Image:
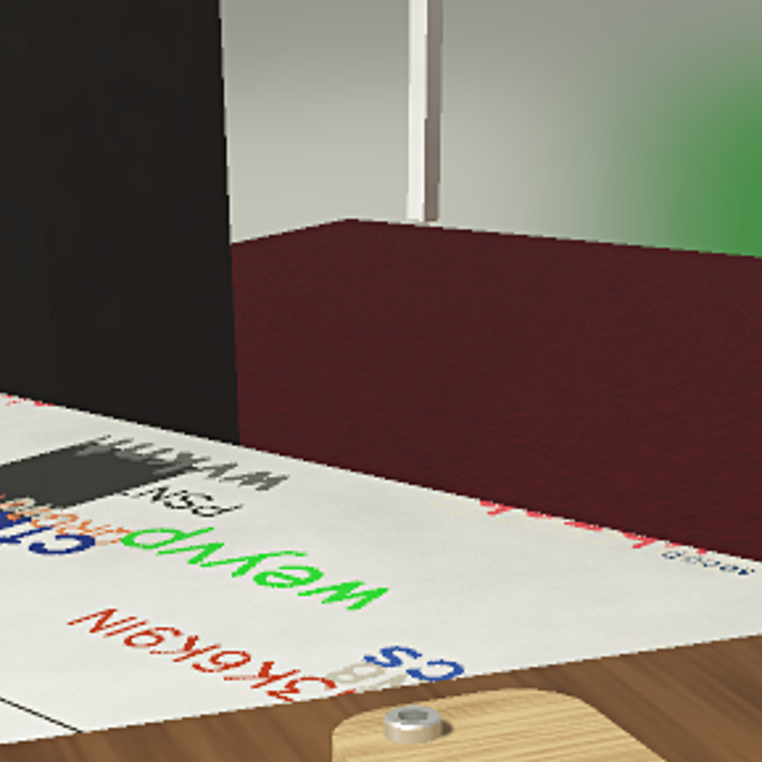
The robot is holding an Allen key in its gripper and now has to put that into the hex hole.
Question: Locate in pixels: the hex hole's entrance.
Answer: [413, 715]

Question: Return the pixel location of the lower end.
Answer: [423, 219]

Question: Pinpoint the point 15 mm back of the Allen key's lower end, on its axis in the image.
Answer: [425, 102]

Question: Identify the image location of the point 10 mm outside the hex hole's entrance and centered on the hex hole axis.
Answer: [412, 651]

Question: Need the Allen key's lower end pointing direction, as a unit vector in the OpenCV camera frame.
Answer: [0.06, 0.90, 0.44]

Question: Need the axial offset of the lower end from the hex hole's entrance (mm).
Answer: 72

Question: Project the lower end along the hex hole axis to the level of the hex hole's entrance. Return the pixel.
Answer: [427, 719]

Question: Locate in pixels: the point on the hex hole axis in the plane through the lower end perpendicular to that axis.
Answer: [407, 218]

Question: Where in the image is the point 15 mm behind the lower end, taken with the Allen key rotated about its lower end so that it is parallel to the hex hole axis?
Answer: [422, 102]

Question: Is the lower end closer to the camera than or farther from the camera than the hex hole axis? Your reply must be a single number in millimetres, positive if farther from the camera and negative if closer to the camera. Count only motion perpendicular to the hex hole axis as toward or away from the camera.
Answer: -1

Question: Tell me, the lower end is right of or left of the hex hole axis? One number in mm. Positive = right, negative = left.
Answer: +2

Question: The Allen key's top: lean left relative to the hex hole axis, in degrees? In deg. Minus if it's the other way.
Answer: -1

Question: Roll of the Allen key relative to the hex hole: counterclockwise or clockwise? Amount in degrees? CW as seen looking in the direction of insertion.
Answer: Unclear from this view: somewhere between 13 degrees clockwise and 22 degrees counterclockwise. I'd look again from closer, or from another side.
